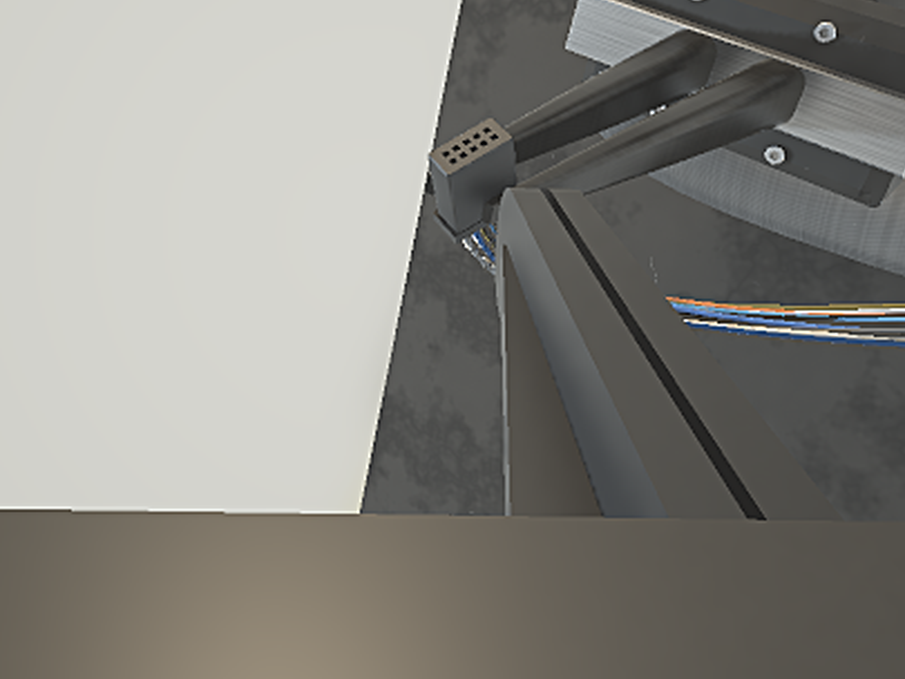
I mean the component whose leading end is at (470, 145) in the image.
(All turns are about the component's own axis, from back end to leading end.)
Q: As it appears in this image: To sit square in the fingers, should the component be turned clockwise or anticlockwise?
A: anticlockwise
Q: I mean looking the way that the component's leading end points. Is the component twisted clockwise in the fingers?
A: no
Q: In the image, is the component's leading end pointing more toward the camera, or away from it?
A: toward
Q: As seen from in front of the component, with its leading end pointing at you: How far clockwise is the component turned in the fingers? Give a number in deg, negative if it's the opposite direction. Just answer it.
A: 19.1
